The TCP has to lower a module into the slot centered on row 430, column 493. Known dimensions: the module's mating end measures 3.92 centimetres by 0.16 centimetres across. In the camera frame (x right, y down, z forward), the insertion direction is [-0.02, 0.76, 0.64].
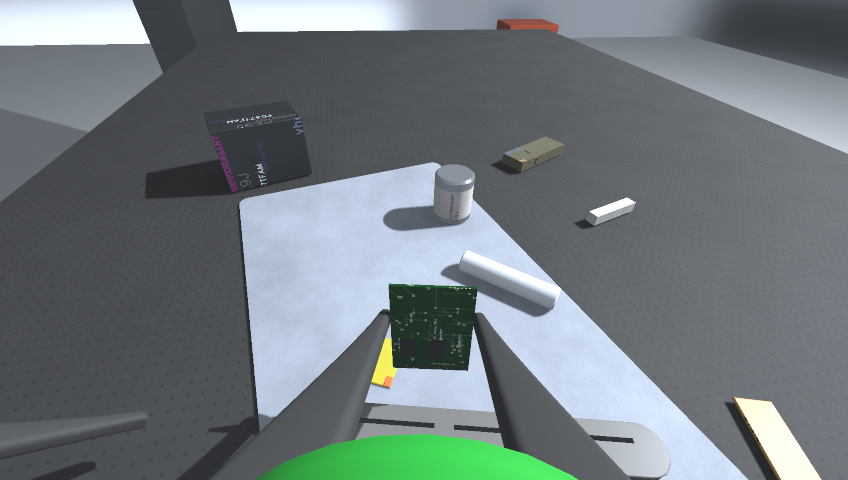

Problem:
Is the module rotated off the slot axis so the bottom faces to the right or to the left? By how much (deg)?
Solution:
Right, 3°
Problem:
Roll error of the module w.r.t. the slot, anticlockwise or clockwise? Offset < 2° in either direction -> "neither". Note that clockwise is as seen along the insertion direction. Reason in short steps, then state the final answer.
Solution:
Across its bottom, its midline runs from [393, 366] to [467, 369]
Matched to the slot, that would run from [393, 366] to [467, 370]
So it's rolled about 1° anticlockwise
Answer: neither
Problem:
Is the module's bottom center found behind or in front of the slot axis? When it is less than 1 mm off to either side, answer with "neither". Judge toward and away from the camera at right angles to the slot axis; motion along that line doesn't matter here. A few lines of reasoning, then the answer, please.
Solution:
Bottom at [430, 368], slot at [493, 430]
Gap along the axis ≈ 17.9 mm
Pushed straight in, it lands at [429, 385]
Its miss has a component of 25.9 px away from the viewer
Scale that way ≈ 1.85 px/mm
Offset = 25.9 / 1.85 = 14.0 mm
Answer: Behind
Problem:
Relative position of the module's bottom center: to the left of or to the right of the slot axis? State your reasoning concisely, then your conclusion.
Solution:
Bottom at [430, 368], slot at [493, 430]
Gap along the axis ≈ 17.9 mm
Pushed straight in, it lands at [429, 385]
Its miss has a component of 71.6 px to the left
Scale that way ≈ 1.92 px/mm
Offset = 71.6 / 1.92 = 37.3 mm
Answer: Left
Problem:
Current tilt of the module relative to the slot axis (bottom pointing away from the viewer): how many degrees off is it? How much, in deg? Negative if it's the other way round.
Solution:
-8
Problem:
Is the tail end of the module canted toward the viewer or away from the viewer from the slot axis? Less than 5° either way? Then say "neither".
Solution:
Away
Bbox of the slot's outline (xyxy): [453, 424, 533, 435]
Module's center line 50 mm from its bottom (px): [432, 294]
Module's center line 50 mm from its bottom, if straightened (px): [434, 306]
